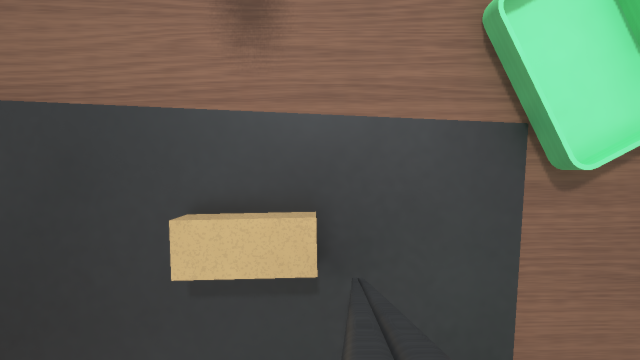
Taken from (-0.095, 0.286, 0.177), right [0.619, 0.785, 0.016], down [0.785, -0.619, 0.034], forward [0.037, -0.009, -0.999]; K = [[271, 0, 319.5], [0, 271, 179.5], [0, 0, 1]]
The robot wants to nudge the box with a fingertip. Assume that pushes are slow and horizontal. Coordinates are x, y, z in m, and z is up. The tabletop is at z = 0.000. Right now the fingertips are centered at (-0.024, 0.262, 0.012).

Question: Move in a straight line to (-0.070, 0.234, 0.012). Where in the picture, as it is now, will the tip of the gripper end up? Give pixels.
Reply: (274, 254)

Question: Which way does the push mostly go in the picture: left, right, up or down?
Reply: left

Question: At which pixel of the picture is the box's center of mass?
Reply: (248, 243)

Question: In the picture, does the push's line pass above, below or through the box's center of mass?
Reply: Through it

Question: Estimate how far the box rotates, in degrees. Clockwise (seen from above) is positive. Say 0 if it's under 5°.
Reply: 0

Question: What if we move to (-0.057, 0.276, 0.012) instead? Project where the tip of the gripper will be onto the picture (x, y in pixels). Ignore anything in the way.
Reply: (341, 229)
